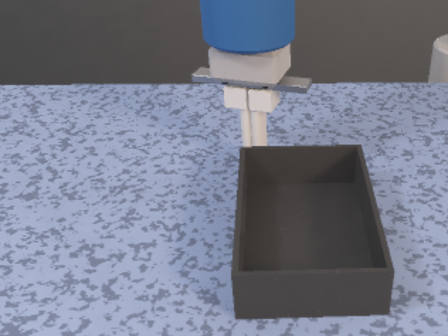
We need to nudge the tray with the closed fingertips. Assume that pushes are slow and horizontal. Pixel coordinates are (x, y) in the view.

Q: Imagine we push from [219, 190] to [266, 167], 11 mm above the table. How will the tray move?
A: It slides, and turns clockwise by about 15° (seen from above).
